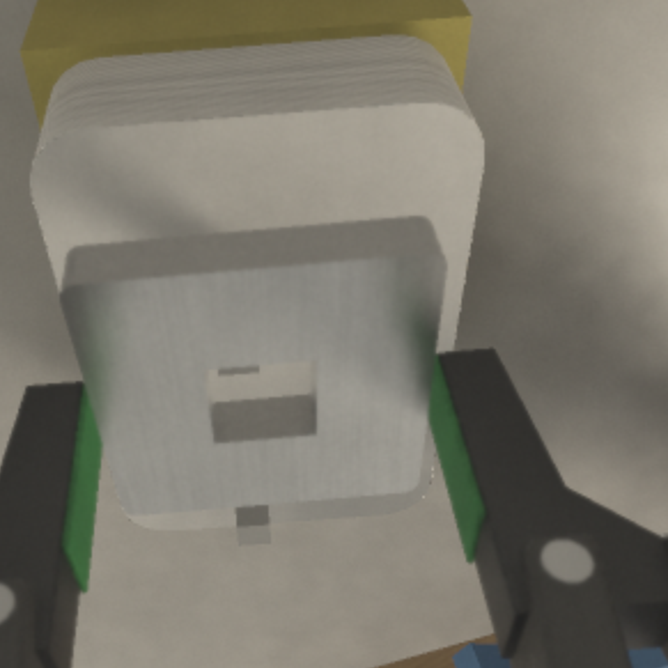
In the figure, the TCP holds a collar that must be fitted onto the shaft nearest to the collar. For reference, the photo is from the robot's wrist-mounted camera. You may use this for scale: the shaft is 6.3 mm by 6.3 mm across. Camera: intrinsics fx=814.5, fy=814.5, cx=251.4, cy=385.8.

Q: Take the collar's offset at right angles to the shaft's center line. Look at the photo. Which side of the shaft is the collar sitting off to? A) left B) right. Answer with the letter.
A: B
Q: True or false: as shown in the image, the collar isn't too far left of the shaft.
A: True
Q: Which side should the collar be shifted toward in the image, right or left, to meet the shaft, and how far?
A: Left, 3 mm
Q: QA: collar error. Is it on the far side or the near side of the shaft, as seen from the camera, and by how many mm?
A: Near side, 10 mm
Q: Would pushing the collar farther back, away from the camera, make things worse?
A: No
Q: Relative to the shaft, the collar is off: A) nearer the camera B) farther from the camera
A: A
